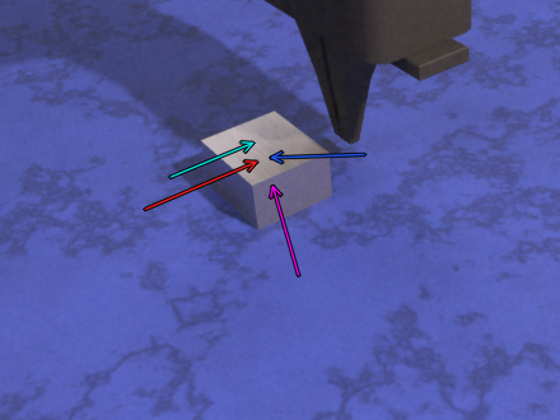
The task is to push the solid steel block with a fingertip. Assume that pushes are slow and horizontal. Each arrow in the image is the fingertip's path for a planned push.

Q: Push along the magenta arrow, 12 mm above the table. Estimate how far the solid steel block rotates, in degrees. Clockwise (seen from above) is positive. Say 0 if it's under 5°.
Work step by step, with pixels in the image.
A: The push goes from (298, 275) to (272, 186).
In the image, it goes mostly up.
The center of mass is at (266, 168).
The push's line passes through the center of mass.
Pushing up, through the center of mass, slides it with almost no turn.
Answer: 0
